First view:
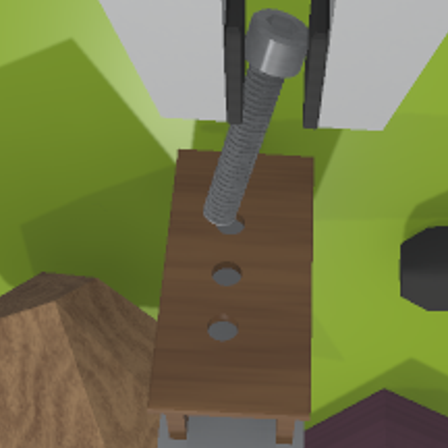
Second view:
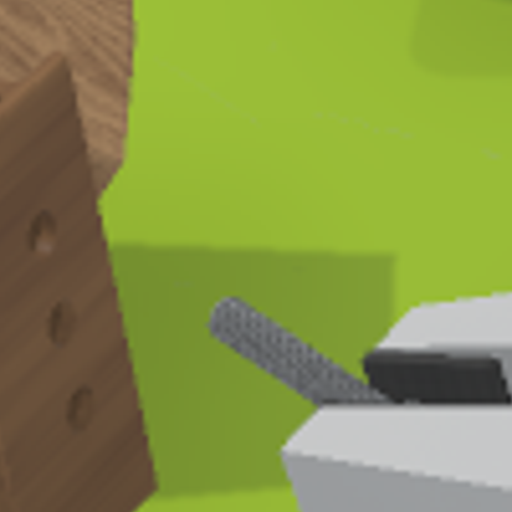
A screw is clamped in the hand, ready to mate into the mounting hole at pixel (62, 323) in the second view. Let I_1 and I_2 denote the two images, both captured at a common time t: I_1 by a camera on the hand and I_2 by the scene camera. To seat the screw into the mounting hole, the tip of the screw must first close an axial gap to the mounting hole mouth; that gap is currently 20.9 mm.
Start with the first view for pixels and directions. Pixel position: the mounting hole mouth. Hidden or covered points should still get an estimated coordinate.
(226, 273)
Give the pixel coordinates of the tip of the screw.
(218, 215)
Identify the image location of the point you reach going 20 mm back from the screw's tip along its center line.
(258, 98)
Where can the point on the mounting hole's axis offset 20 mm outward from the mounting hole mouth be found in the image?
(225, 193)
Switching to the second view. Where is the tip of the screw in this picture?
(224, 315)
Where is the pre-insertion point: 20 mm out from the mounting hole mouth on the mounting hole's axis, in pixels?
(221, 359)
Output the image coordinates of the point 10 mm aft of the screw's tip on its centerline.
(291, 361)
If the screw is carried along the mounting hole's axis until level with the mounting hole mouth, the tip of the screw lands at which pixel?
(56, 278)
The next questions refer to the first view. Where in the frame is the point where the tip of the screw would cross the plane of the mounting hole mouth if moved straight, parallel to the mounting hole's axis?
(220, 298)
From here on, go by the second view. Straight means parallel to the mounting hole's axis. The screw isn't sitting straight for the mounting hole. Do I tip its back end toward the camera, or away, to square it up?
Away
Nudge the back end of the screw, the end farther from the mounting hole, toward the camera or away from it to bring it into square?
Away from it
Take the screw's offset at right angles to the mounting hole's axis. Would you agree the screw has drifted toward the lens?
Yes
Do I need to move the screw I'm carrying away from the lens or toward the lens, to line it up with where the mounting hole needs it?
I need to move it away from the lens.
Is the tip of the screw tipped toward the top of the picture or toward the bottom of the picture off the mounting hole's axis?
Up
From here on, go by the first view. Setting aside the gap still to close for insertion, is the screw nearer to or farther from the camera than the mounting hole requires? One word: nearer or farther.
nearer
